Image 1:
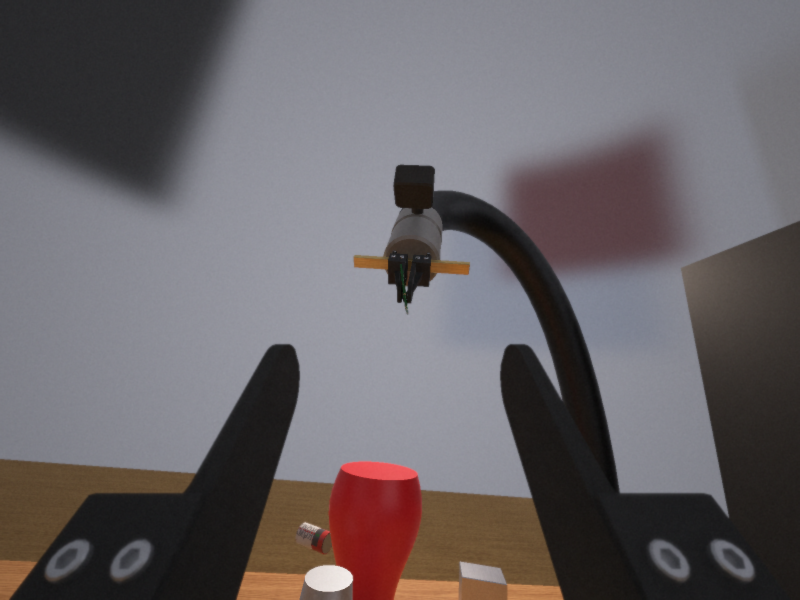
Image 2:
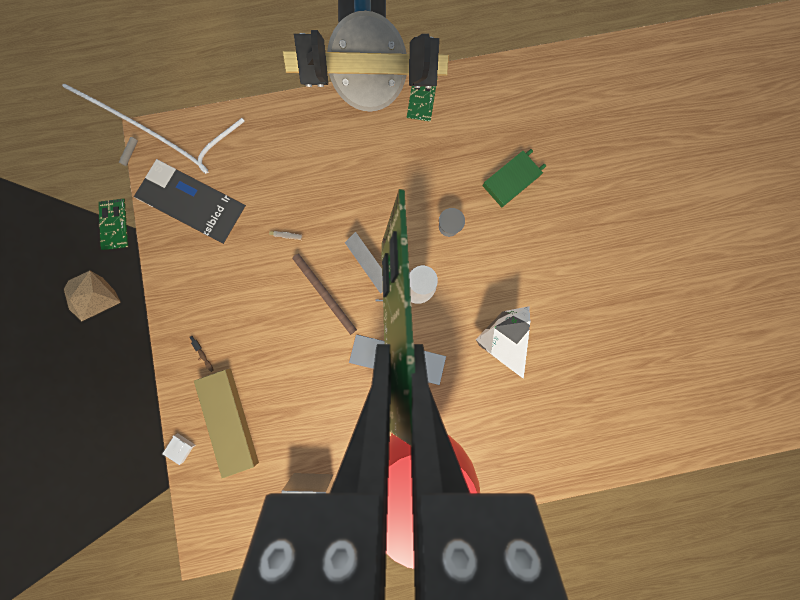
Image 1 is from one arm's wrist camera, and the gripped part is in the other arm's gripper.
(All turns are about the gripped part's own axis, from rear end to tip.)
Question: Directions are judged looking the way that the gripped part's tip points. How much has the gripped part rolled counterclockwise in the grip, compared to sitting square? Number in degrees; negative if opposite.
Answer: -12

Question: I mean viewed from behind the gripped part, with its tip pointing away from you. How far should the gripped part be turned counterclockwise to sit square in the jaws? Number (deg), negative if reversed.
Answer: 12
